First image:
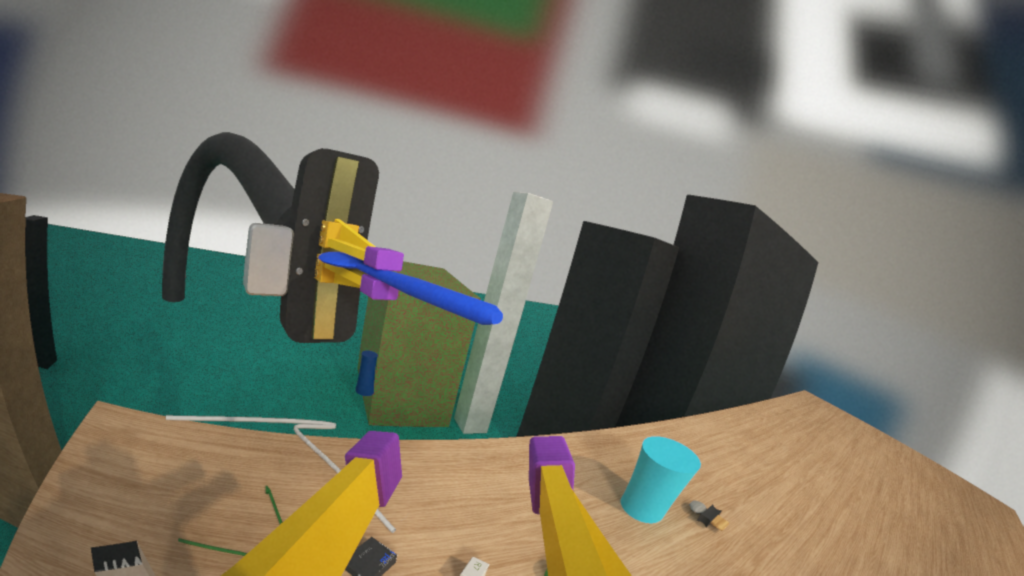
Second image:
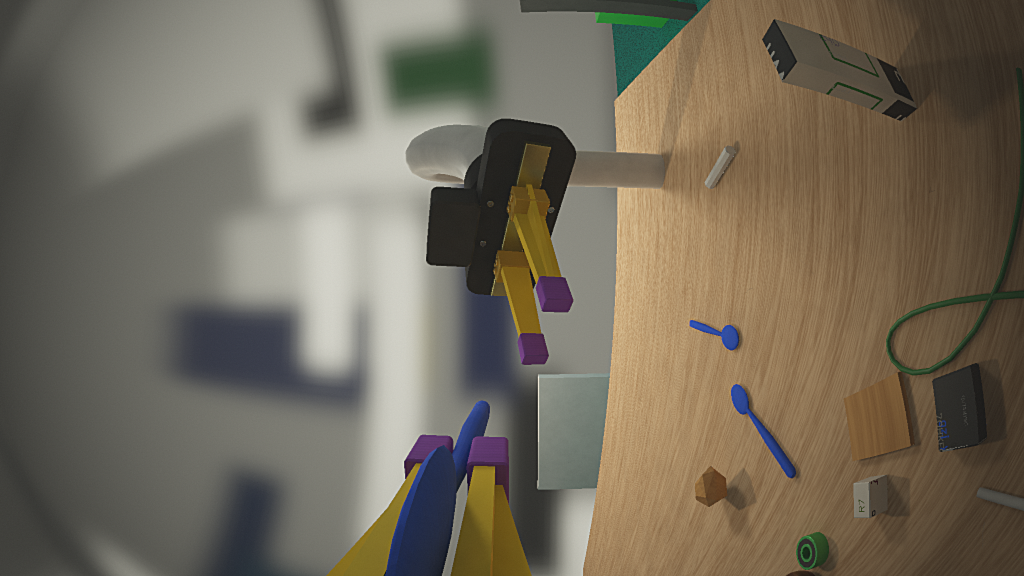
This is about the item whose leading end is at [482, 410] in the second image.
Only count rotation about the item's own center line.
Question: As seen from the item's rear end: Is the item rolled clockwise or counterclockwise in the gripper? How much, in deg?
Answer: clockwise, 5.7 degrees
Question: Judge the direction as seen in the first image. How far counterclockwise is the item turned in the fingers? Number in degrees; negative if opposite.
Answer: 5.7
